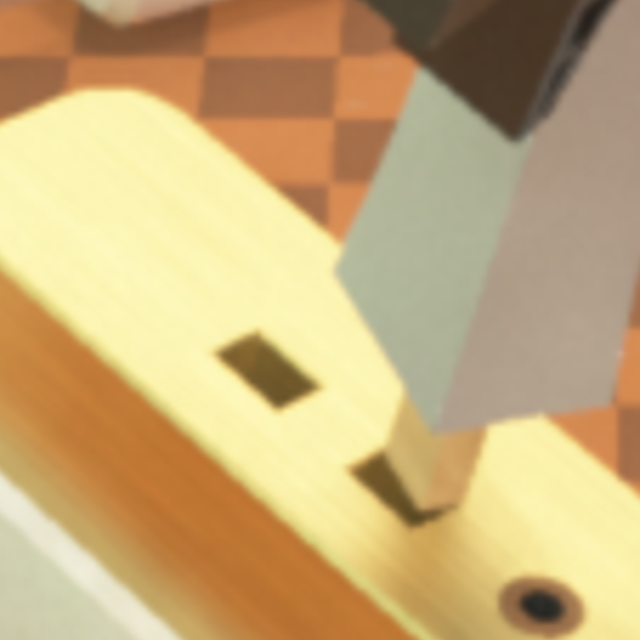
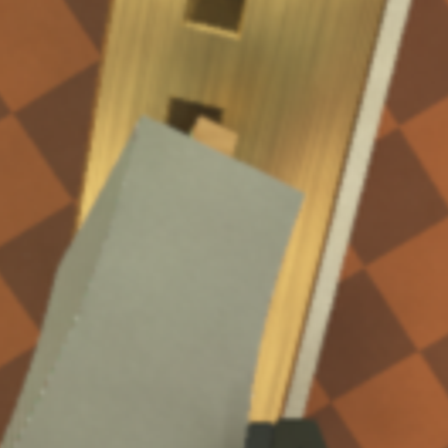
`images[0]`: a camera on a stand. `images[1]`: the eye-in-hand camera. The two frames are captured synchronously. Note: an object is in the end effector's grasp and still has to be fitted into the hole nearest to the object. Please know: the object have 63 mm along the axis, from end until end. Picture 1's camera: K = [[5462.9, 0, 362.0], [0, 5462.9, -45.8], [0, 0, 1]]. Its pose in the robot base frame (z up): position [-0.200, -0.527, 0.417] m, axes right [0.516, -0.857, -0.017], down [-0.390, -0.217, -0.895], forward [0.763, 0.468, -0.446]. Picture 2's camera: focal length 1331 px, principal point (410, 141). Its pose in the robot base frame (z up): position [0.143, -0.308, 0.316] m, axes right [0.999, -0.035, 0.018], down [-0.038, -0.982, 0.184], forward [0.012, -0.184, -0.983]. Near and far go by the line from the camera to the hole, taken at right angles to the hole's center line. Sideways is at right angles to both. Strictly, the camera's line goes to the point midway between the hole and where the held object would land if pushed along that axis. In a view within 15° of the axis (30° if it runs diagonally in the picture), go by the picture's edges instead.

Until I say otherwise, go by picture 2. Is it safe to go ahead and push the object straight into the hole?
No. Tilt the object's rear end 3 degrees left and 3 degrees to the near side, pivoting on its tip. Roll it 16 degrees counterclockwise, as seen from its rear end. Shift the object 1.8 mm left. Then guide it straight in.
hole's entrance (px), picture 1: (402, 485)
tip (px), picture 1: (423, 478)
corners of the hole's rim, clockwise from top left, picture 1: (346, 468), (392, 445), (459, 502), (412, 526)
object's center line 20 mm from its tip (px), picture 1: (483, 297)
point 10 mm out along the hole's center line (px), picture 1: (422, 394)
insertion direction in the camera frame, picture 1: [-0.15, 0.79, 0.60]
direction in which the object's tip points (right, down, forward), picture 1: [-0.23, 0.77, 0.60]
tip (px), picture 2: (204, 149)
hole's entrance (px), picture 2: (190, 139)
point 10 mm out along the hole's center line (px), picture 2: (169, 182)
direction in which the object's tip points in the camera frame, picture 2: [0.01, -0.48, 0.88]
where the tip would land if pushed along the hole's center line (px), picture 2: (205, 148)
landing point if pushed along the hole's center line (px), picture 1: (422, 482)

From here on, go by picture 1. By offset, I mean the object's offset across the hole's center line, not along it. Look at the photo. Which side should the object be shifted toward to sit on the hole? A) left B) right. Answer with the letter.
A

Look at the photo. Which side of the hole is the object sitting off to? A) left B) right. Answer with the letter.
B

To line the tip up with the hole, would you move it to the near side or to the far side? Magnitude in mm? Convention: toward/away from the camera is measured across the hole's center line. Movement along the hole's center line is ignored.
1.0 mm to the near side

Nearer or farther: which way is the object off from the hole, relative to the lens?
Farther
